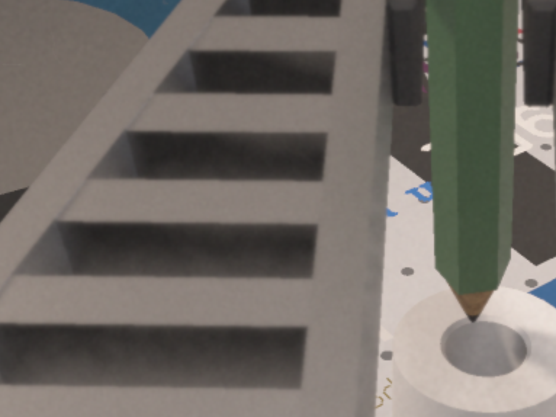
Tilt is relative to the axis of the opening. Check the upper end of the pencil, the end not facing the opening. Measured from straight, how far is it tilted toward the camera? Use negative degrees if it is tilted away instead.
21°

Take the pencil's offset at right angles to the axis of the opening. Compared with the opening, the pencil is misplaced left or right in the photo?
Left

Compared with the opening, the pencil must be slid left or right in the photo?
Right

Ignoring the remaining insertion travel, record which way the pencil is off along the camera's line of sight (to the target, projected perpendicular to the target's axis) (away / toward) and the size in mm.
Away, 4 mm

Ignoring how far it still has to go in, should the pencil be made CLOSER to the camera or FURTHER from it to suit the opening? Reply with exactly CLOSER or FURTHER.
CLOSER

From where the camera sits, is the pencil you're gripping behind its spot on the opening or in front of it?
Behind
